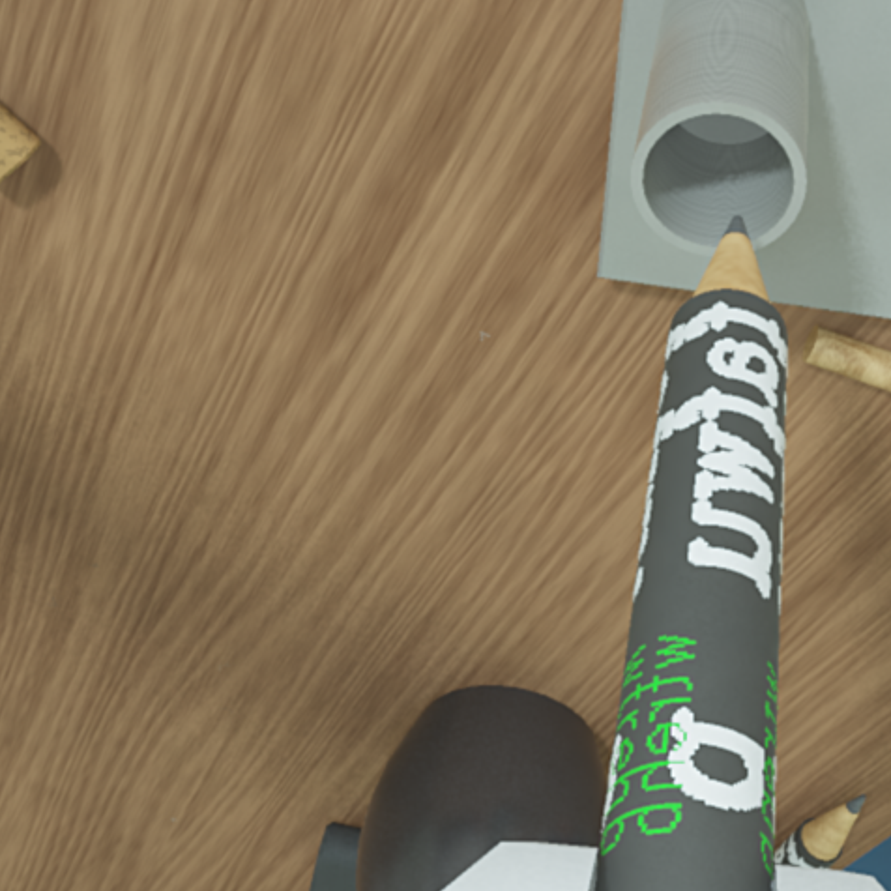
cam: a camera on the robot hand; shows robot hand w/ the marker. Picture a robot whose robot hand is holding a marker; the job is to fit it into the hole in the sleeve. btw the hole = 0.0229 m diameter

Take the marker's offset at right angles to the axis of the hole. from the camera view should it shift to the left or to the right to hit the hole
to the left

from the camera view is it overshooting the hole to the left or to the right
to the right

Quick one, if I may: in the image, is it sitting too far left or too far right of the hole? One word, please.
right
